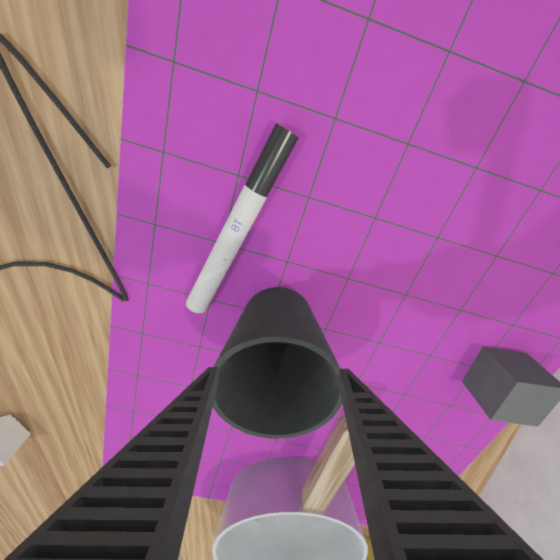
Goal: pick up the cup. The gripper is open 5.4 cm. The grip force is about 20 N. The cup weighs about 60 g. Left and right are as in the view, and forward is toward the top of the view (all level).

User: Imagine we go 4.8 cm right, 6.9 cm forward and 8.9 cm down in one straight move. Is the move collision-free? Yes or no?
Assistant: Yes
